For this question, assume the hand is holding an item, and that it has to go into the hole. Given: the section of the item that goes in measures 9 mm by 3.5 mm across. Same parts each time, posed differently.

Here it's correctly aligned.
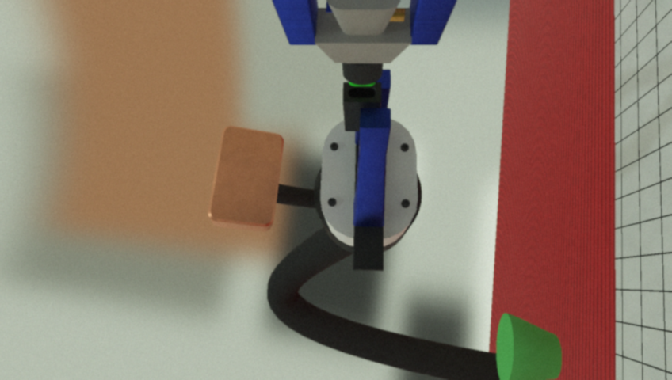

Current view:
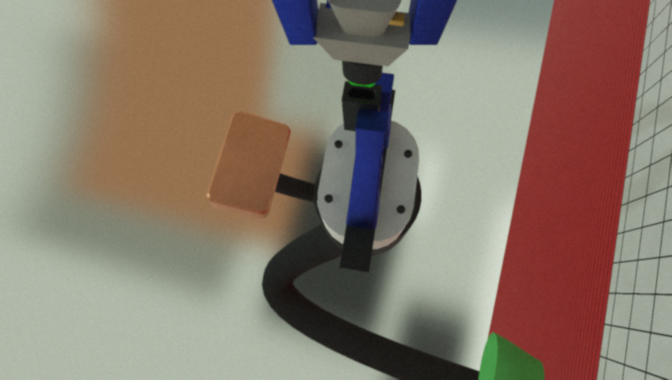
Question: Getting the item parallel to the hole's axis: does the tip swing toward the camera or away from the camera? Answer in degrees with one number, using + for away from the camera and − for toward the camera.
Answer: 0

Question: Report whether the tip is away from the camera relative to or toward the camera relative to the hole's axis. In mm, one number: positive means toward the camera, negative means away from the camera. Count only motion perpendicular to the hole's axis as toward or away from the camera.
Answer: 0.0

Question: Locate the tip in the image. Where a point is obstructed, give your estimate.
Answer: [361, 81]

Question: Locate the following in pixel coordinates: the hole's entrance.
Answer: [361, 93]

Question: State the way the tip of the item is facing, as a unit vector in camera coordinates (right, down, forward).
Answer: [0.03, 0.26, 0.97]

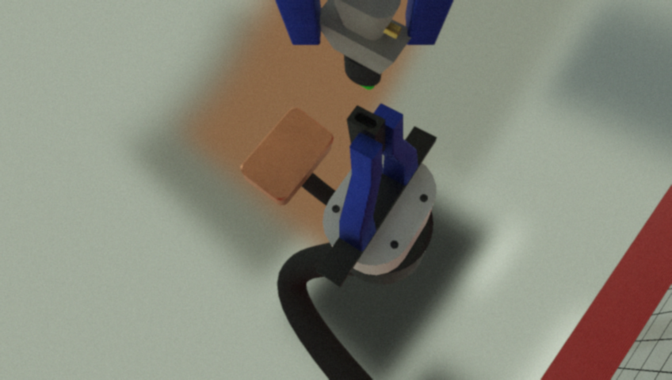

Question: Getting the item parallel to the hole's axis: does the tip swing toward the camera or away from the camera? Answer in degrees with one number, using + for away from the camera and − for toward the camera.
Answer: -6

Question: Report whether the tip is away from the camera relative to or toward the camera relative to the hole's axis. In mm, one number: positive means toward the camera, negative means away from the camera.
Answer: -0.1

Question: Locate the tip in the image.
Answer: [362, 81]

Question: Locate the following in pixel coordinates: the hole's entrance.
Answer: [365, 119]

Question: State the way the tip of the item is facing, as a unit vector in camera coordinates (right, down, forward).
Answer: [0.04, 0.26, 0.96]

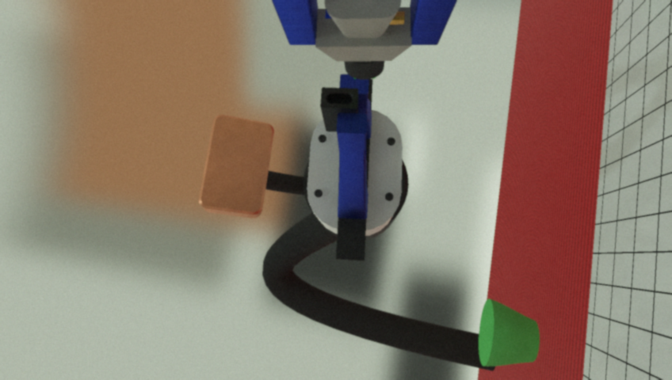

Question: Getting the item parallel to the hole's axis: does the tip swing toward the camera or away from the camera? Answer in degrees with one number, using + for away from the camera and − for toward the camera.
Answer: -3

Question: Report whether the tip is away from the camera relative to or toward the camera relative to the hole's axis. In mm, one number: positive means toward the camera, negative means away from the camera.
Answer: -2.8

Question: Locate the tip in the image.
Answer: [364, 74]

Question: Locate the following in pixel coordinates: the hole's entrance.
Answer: [339, 97]

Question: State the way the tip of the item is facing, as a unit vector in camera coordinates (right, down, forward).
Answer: [0.07, 0.15, 0.99]

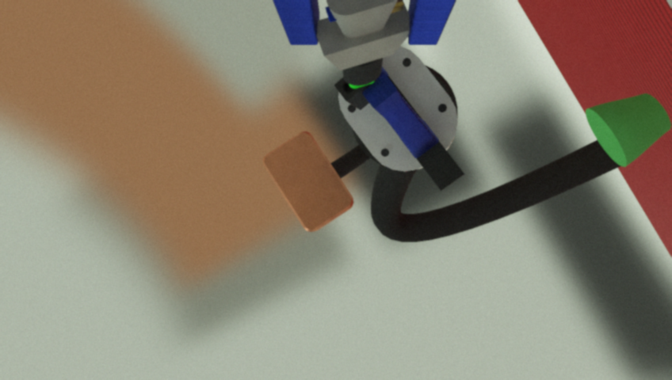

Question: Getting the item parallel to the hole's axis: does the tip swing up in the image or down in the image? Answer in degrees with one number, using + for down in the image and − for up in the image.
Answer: -20

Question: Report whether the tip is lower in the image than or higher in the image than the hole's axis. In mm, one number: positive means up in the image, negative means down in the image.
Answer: -2.9

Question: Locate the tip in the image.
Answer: [362, 81]

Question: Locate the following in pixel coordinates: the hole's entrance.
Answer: [354, 81]

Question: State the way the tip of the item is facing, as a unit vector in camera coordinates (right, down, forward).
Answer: [0.04, 0.26, 0.96]

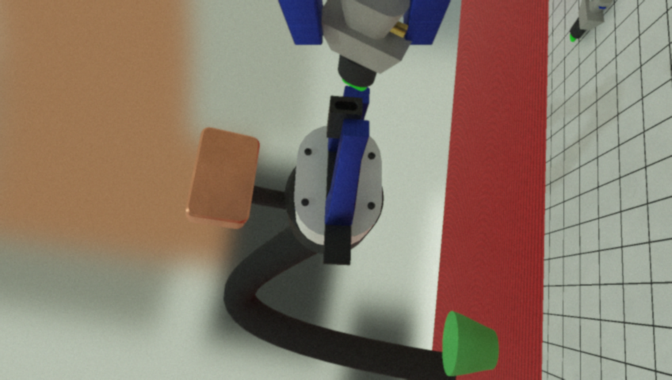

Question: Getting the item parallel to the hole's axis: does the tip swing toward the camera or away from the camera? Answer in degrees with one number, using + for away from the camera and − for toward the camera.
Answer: 0

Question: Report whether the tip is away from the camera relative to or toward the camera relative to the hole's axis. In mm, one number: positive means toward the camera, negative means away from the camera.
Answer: 8.3

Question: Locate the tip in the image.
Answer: [354, 83]

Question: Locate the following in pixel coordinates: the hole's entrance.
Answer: [346, 105]

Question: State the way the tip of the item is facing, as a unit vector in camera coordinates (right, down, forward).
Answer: [-0.10, 0.29, 0.95]

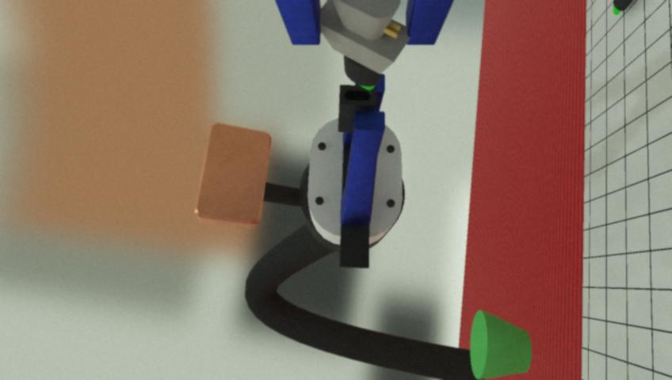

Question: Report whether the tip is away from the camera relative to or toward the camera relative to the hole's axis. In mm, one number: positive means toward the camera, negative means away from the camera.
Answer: 1.5

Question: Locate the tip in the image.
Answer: [362, 81]

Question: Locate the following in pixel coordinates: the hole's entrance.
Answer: [357, 94]

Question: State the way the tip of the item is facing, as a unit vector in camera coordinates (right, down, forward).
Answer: [0.04, 0.26, 0.96]

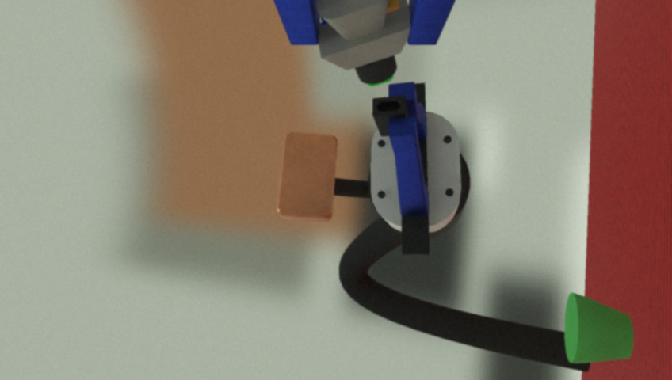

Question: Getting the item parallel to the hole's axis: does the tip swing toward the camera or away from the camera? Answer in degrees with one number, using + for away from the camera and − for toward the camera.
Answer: 3

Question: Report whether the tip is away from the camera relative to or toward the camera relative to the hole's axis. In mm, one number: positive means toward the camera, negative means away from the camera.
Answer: 4.3

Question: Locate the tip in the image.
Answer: [380, 79]

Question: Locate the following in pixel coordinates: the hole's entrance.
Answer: [388, 105]

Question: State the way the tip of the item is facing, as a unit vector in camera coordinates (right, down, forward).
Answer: [0.26, 0.24, 0.93]
